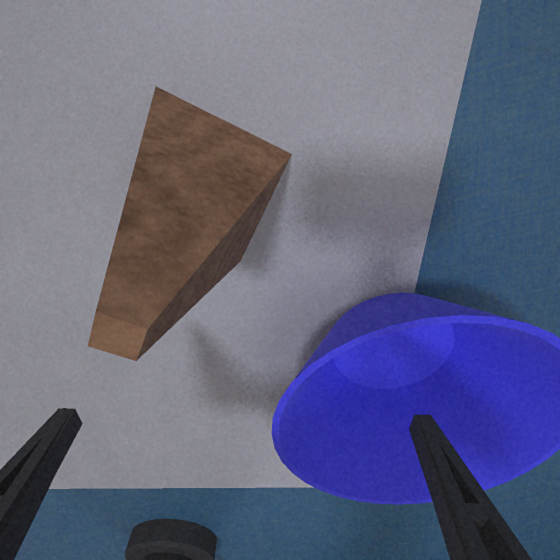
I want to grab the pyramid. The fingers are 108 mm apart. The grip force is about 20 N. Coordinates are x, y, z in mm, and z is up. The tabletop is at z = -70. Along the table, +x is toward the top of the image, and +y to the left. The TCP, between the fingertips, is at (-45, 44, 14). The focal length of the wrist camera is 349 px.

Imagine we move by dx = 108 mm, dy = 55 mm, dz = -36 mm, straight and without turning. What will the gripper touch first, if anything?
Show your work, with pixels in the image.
Path of the gripper's tip: (245, 418) to (7, 8)
Height above the table: 84 mm to 48 mm
Nothing is in the way.
Answer: Nothing

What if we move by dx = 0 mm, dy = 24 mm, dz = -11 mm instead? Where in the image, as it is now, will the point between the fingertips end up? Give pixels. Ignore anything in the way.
(180, 391)

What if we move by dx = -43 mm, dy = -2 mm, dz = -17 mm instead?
(258, 444)
